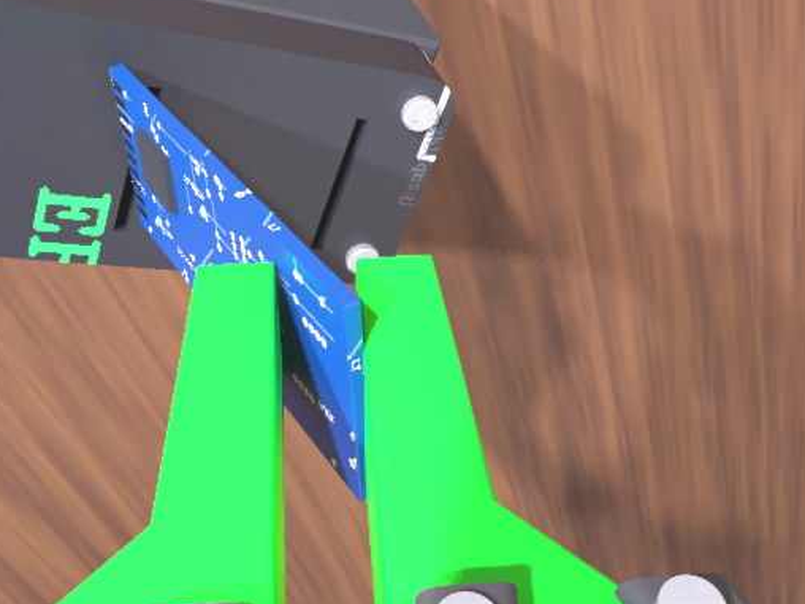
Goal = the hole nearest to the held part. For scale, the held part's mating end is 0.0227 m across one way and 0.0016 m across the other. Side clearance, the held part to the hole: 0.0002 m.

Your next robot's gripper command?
Swing the held part's rear end 14° to the left and 6° further from the camera, pivoting on its tip. Twist it 20° clockwise, as seen from its rear end. Move the held part 3.6 mm further from the camera. Then slide it straight in.

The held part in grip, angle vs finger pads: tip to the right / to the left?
Left
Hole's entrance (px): (136,162)
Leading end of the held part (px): (131,146)
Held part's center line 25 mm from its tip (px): (206,231)
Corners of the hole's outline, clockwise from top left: (147,86), (162,88), (127,231), (113,230)
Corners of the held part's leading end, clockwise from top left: (108,66), (121,63), (151,218), (140,222)
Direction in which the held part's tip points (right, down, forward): [-0.53, -0.44, 0.73]
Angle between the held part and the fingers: 29°
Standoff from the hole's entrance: 1.5 mm
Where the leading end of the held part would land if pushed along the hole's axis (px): (130,139)
